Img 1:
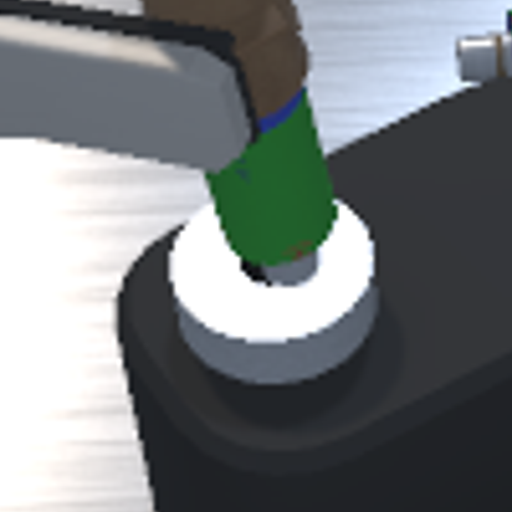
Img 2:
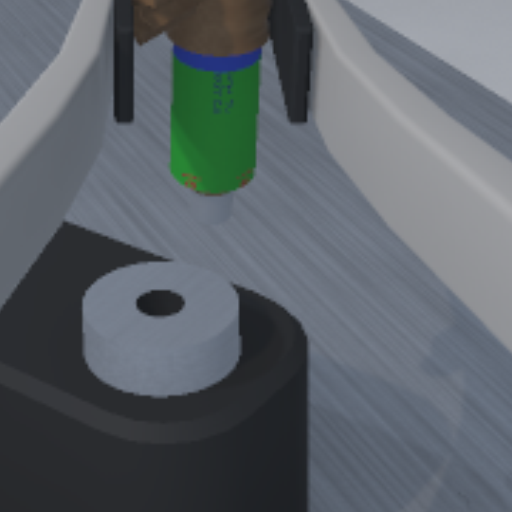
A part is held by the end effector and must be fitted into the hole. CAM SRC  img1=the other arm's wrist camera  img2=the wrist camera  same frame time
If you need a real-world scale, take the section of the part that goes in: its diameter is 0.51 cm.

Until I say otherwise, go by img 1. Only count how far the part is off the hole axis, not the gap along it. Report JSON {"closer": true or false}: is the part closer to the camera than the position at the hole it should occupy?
{"closer": true}
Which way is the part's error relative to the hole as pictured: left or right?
Right
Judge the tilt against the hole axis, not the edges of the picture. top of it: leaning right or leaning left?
left
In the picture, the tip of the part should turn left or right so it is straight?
left
